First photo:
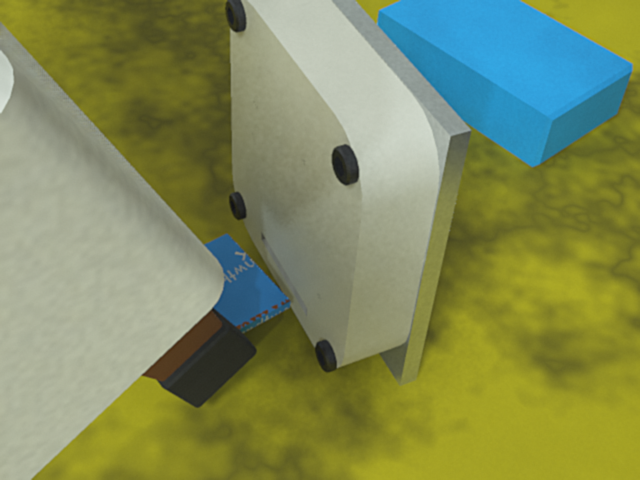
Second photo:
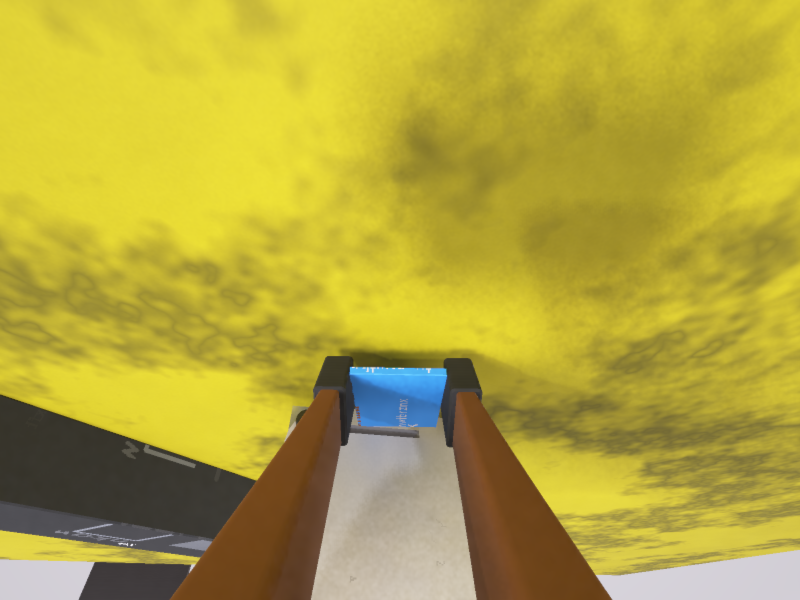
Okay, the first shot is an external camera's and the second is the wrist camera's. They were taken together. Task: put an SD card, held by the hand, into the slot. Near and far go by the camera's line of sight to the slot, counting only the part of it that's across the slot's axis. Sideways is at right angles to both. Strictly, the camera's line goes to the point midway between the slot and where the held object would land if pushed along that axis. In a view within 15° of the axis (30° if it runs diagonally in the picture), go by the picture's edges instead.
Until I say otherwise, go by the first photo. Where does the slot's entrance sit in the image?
[283, 272]
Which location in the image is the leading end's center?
[258, 269]
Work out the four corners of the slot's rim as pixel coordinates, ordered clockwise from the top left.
[261, 232], [307, 308], [306, 316], [261, 239]
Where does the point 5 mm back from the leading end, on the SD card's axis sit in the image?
[239, 278]
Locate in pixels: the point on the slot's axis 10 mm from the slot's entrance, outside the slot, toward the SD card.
[241, 286]
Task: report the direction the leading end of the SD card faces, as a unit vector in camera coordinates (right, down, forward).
[0.78, -0.41, 0.47]
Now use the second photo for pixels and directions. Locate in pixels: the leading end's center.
[397, 423]
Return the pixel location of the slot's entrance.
[381, 431]
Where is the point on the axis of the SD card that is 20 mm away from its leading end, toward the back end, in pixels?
[397, 393]
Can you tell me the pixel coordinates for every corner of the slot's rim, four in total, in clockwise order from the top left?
[343, 424], [419, 430], [419, 438], [342, 432]
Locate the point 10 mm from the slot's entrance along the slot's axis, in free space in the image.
[388, 418]
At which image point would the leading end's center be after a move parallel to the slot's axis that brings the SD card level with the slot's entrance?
[394, 429]
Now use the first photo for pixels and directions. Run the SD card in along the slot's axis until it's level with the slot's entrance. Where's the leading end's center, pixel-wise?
[276, 263]
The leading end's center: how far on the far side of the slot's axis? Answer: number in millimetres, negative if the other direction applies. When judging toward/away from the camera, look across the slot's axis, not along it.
3
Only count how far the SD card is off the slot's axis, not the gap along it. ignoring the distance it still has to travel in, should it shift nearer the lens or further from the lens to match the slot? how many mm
nearer the lens, 3 mm
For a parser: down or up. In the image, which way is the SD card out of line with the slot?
up
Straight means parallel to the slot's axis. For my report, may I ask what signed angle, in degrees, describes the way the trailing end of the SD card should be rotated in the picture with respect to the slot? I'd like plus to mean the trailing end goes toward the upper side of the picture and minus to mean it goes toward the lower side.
+10°
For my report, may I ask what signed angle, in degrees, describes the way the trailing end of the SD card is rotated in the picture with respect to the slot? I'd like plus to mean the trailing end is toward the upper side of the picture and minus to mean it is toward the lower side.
-10°
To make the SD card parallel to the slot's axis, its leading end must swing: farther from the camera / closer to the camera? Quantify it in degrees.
8 deg closer
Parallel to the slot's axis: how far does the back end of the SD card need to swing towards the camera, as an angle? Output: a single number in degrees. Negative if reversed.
-8
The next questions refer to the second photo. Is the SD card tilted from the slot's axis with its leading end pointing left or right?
Right
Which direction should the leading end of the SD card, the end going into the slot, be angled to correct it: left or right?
left
